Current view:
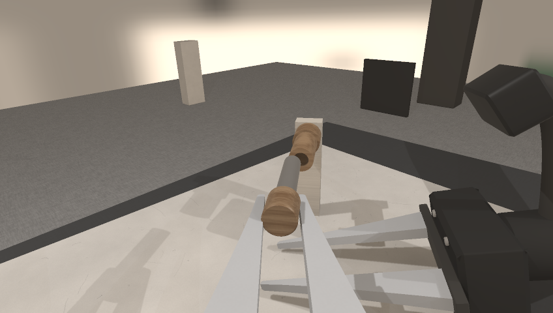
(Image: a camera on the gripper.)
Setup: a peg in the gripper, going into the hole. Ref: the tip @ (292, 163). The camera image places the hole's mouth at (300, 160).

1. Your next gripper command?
Swing the peg's rear end 2.5 deg left and 4.6 deg away from the camera, pivoting on its tip. Move the peg 5 mm right and 10 mm away from the camera. Then push it straight in.
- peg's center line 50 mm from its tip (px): (283, 201)
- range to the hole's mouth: 23.6 cm
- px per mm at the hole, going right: 1.4
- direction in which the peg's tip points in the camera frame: [0.13, -0.35, 0.93]
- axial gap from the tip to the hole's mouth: 30 mm
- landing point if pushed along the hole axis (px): (298, 145)
